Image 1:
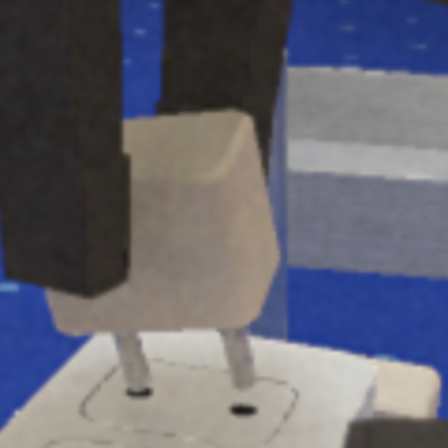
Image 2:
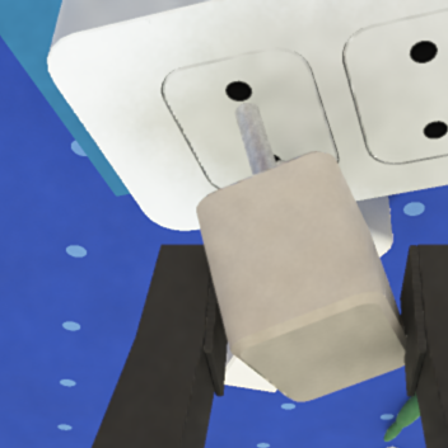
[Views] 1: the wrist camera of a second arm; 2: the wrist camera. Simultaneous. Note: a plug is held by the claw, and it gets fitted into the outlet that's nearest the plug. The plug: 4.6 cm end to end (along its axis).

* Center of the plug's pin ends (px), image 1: (192, 385)
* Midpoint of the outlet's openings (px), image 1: (190, 401)
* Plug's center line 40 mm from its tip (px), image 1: (140, 179)
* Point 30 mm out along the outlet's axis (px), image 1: (195, 238)
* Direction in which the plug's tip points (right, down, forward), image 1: [0.23, 0.75, 0.62]
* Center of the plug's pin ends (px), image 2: (264, 139)
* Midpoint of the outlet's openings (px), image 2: (255, 128)
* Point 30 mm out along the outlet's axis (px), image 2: (251, 255)
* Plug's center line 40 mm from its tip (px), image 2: (323, 327)
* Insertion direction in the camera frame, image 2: [-0.02, -0.84, 0.55]
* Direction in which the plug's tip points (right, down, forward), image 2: [-0.27, -0.86, 0.43]
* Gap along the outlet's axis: 4.2 mm
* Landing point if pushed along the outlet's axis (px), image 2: (264, 123)
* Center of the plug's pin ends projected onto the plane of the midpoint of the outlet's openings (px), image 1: (191, 407)

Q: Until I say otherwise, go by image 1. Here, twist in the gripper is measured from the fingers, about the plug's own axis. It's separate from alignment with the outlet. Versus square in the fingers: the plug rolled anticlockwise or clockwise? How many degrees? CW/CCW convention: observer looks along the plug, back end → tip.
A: Anticlockwise, 16°

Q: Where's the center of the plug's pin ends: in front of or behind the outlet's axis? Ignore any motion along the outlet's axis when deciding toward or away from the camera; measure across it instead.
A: In front

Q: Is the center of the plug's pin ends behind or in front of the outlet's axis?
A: In front

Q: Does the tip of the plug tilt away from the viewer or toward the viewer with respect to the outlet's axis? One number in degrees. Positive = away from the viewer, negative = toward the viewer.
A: 9

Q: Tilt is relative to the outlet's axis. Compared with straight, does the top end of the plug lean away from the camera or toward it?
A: toward

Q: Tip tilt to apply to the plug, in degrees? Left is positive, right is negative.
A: +13°

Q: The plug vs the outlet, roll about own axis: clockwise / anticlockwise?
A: Anticlockwise

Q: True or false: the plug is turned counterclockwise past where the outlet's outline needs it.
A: True

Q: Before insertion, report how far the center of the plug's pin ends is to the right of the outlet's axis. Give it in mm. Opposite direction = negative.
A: 0.2
